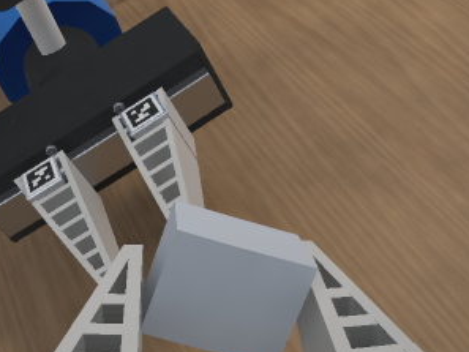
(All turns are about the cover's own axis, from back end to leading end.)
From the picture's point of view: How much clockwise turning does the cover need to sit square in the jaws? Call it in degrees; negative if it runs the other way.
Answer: -18
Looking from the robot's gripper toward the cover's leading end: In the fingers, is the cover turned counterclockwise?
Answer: No
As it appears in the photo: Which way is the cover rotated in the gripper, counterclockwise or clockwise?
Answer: Clockwise
